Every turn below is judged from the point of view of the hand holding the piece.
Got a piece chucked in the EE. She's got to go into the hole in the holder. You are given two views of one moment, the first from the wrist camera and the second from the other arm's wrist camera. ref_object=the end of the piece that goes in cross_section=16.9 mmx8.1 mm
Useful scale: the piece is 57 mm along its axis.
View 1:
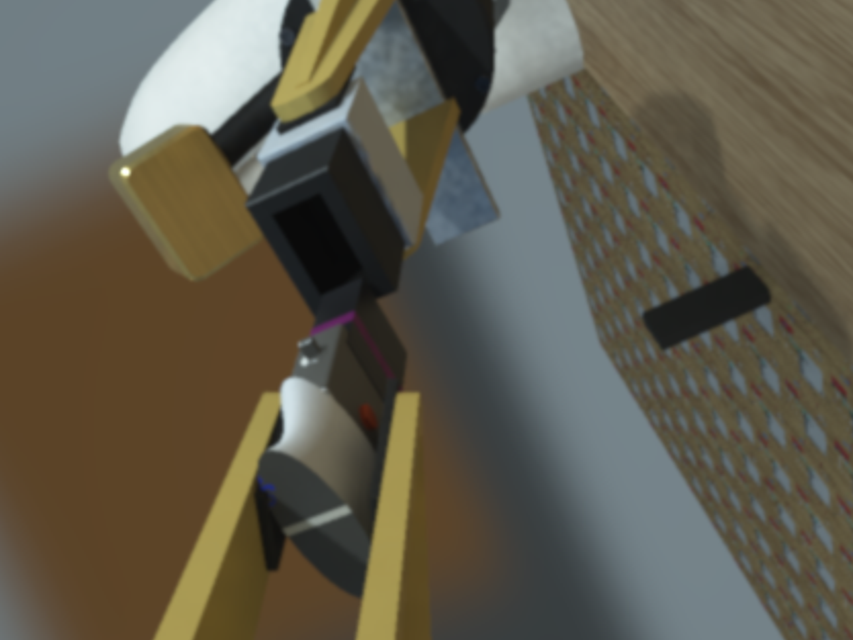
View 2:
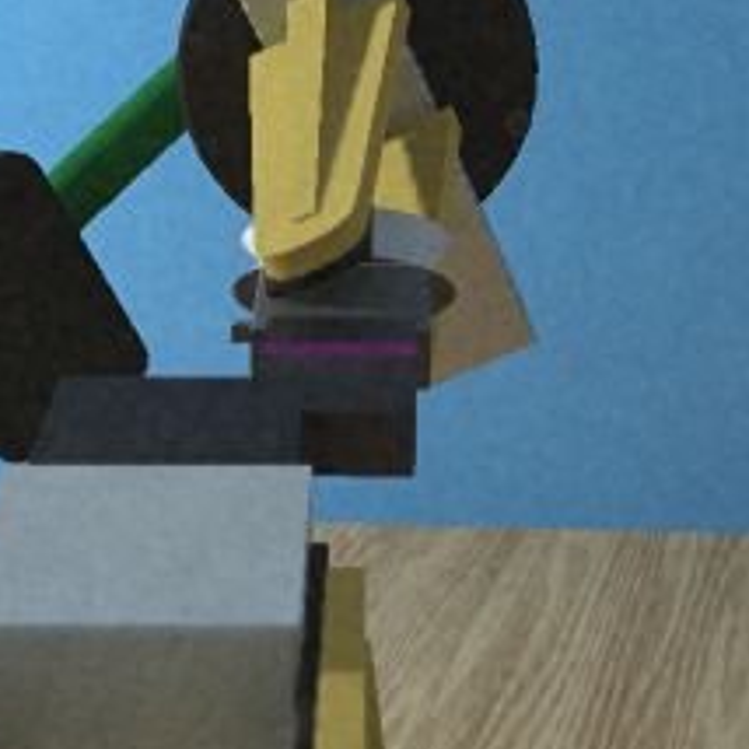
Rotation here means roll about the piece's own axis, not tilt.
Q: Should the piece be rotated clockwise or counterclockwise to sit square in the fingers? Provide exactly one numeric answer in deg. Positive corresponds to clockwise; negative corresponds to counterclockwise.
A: 25
